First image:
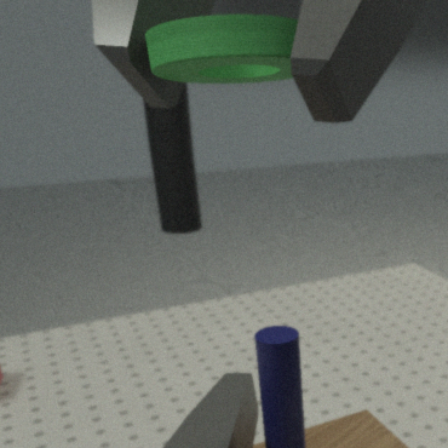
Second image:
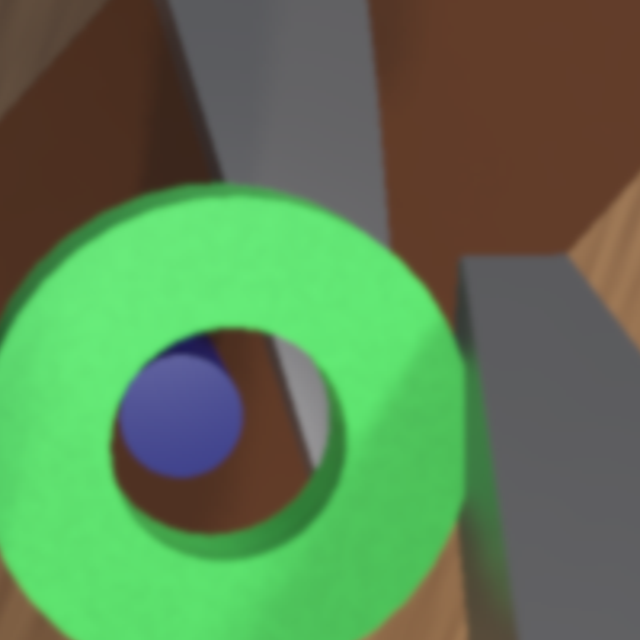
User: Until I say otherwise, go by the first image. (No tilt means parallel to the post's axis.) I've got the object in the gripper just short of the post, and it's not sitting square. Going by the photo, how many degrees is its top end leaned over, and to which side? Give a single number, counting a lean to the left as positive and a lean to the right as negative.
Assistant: 2.5°
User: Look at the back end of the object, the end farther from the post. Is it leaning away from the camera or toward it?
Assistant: Away
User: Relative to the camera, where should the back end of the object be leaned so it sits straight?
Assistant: Toward the camera
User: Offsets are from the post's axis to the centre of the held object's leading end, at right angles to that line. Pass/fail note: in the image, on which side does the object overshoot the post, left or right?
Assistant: Left
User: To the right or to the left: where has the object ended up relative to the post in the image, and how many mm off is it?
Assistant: To the left, 2.9 mm
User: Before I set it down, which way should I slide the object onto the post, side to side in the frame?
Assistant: Right
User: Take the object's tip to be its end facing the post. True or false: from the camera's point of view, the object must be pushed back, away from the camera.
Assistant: True
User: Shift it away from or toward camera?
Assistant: Away
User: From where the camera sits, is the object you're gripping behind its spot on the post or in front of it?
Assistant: In front
